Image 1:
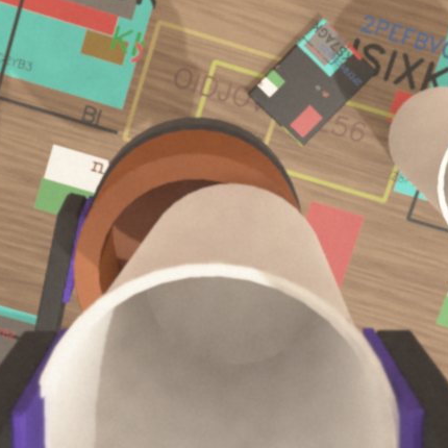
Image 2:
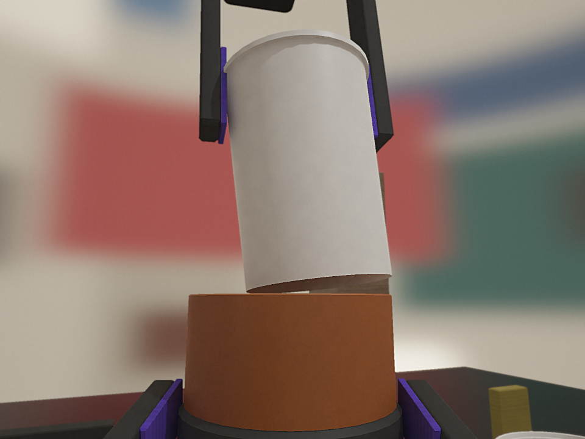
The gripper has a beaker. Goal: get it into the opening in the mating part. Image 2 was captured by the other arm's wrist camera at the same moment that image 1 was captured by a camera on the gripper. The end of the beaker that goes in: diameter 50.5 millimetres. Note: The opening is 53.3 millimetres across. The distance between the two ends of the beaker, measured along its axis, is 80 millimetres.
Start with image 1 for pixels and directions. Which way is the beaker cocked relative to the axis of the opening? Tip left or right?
right
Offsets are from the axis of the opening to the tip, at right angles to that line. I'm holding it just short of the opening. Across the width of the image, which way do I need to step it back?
To the left.
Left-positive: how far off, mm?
-10 mm
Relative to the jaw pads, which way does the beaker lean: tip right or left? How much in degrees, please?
4 degrees right
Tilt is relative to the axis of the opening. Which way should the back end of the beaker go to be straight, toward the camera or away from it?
Away from the camera, by 5°.
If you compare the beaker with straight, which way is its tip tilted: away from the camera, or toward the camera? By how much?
Away from the camera, 5 degrees
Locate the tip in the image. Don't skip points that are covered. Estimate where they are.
(232, 275)
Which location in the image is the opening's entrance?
(195, 272)
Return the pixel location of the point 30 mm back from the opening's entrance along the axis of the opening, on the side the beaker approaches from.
(194, 324)
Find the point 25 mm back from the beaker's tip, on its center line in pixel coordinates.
(228, 311)
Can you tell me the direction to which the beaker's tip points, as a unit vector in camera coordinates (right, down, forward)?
[0.06, -0.05, 1.00]
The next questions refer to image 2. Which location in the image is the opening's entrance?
(290, 294)
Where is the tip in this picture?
(318, 284)
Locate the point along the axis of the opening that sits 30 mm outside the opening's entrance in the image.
(290, 208)
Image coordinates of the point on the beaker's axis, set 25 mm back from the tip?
(310, 215)
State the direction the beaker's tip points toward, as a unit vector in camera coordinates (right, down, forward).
[0.10, 0.97, -0.23]
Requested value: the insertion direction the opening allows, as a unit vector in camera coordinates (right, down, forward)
[0.00, 0.98, -0.18]
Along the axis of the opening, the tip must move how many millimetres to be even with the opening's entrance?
3 mm
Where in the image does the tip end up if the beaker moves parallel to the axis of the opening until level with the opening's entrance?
(318, 294)
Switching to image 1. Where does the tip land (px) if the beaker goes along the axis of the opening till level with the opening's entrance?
(232, 270)
